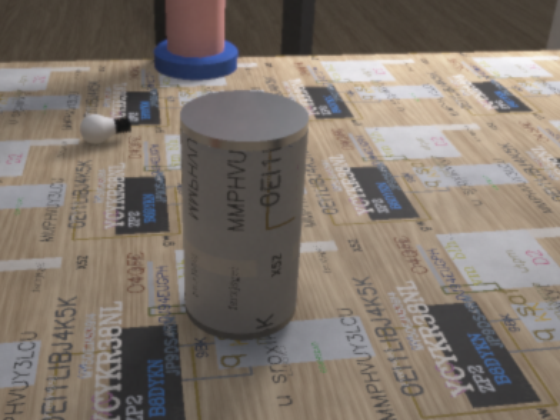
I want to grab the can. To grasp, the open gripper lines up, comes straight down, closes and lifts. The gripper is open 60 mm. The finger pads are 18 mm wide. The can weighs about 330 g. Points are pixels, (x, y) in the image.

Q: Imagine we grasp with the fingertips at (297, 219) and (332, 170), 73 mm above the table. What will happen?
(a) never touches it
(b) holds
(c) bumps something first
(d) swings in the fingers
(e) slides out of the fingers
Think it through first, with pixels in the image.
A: Way in: a finger hits the can at (287, 134).
Answer: c
